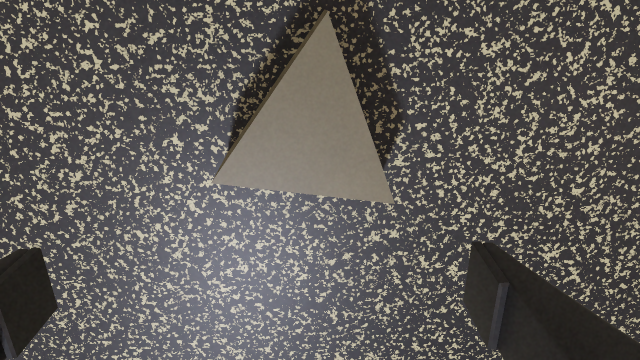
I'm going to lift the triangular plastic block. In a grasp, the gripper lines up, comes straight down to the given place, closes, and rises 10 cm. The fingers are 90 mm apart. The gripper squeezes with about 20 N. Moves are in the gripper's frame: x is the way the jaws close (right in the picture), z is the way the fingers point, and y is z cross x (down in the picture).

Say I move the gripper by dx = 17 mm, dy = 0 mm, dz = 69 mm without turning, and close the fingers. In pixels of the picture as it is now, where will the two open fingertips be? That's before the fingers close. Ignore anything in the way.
(204, 164) and (452, 161)

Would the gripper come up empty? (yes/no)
no
